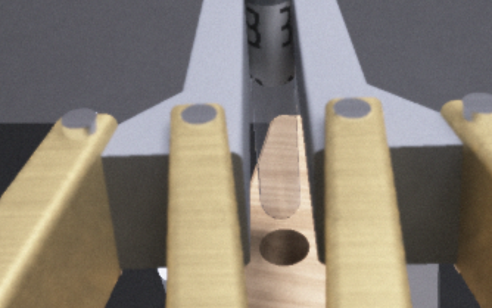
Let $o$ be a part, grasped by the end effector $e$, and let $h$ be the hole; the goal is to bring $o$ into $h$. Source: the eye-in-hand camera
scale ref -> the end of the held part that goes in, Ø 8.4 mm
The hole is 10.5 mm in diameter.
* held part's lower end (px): (281, 213)
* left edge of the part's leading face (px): (271, 214)
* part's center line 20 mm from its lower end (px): (276, 132)
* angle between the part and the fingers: 90 degrees
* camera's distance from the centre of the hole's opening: 17.3 cm
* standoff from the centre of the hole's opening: 8.0 mm
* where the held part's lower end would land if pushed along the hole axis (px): (284, 244)
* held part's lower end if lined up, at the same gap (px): (281, 216)
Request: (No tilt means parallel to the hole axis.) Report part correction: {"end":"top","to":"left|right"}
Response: {"end":"top","to":"left"}
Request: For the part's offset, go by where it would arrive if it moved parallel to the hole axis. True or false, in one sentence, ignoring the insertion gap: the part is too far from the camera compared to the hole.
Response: True, it is too far from the camera.
